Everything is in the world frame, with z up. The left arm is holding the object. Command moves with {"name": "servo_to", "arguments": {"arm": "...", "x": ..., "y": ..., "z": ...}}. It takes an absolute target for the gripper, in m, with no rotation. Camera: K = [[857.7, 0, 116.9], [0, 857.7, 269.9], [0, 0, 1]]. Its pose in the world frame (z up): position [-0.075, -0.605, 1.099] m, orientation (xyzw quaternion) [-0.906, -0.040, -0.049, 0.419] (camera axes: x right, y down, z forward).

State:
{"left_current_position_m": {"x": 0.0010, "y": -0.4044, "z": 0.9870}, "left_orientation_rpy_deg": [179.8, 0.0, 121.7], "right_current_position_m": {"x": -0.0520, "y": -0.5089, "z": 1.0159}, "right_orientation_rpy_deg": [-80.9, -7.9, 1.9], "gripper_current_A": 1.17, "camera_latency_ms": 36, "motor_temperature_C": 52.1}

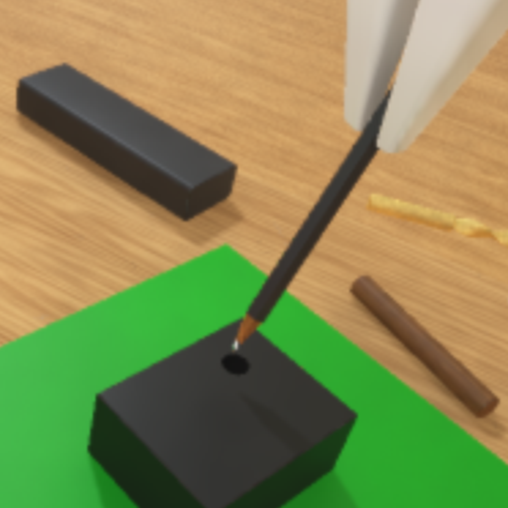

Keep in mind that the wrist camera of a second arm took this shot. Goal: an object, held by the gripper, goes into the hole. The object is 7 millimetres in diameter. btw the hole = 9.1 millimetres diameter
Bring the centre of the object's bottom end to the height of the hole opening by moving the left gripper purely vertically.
{"name": "servo_to", "arguments": {"arm": "left", "x": 0.0010, "y": -0.4044, "z": 0.9774}}
